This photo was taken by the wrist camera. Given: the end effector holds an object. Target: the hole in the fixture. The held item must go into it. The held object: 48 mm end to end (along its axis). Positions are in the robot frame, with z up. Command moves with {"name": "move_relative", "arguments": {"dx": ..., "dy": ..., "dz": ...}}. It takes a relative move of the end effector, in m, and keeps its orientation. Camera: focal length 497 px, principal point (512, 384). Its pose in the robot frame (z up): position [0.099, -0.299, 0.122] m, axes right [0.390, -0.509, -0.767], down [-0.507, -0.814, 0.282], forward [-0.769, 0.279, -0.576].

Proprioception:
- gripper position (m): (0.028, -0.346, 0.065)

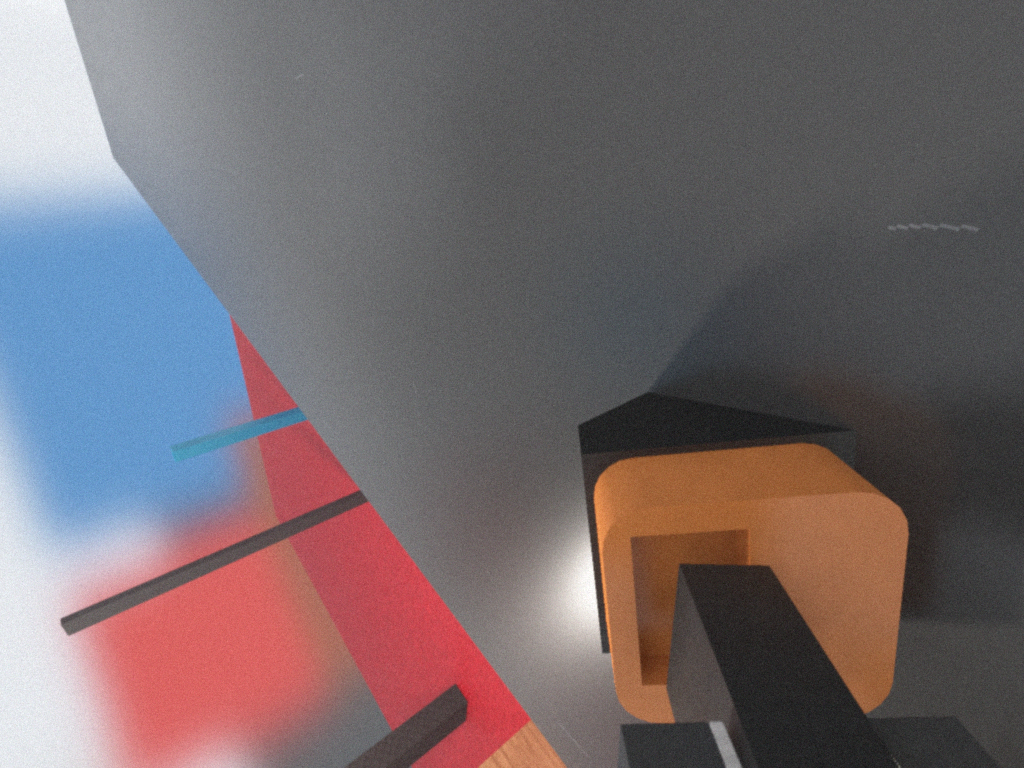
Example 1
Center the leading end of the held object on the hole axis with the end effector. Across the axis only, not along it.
{"name": "move_relative", "arguments": {"dx": 0.000, "dy": 0.003, "dz": 0.003}}
